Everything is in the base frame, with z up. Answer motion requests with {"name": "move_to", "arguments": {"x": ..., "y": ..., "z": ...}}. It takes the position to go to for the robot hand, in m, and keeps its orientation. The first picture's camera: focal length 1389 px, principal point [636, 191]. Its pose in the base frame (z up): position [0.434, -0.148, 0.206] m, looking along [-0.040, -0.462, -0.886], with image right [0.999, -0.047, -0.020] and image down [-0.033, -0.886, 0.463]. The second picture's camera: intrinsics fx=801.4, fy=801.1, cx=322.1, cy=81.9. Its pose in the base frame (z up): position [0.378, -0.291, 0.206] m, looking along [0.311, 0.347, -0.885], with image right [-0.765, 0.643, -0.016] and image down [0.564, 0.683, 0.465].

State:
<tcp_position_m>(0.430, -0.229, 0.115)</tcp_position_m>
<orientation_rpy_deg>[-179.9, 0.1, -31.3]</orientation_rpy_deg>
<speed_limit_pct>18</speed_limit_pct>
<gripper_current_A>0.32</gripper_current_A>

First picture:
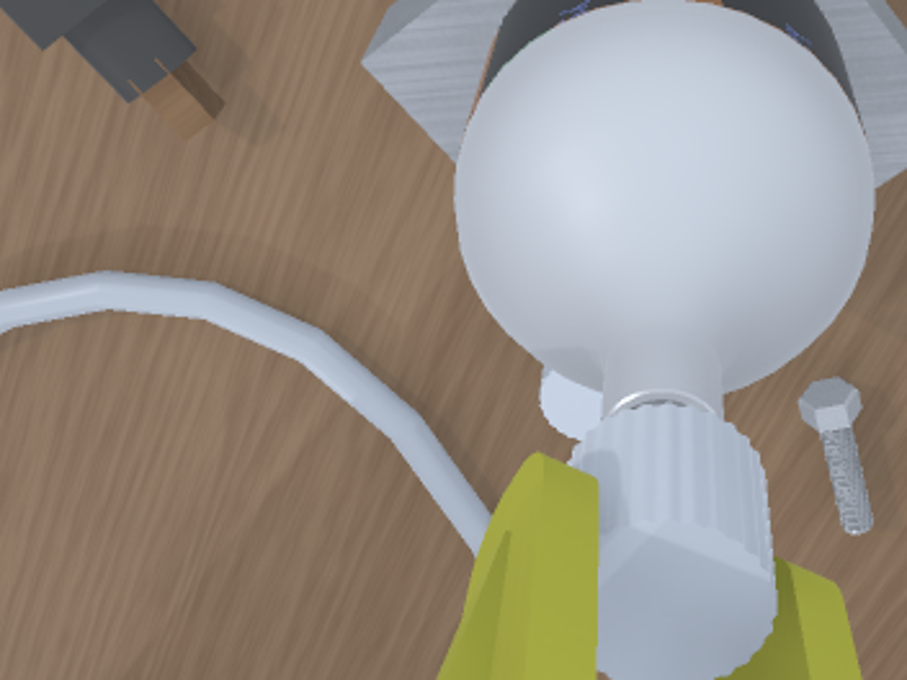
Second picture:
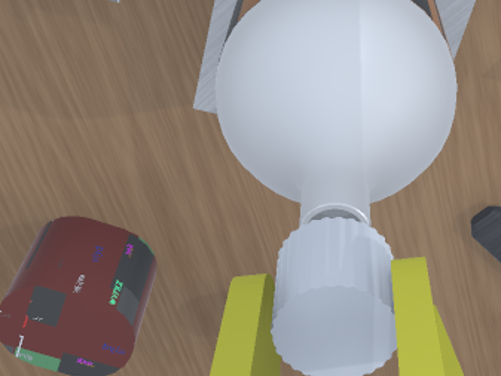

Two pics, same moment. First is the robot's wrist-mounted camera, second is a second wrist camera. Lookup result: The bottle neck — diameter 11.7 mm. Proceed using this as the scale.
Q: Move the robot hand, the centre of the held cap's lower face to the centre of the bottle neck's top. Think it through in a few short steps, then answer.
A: Now at (0.430, -0.229, 0.115)
Move by (0.000, 0.000, -0.007)
x: 0.430 + 0.000 = 0.430
y: -0.229 + 0.000 = -0.229
z: 0.115 - 0.007 = 0.108
Final answer: {"name": "move_to", "arguments": {"x": 0.430, "y": -0.229, "z": 0.108}}
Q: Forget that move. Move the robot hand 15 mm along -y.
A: {"name": "move_to", "arguments": {"x": 0.430, "y": -0.244, "z": 0.115}}
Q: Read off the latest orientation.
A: [-179.9, 0.1, -31.3]
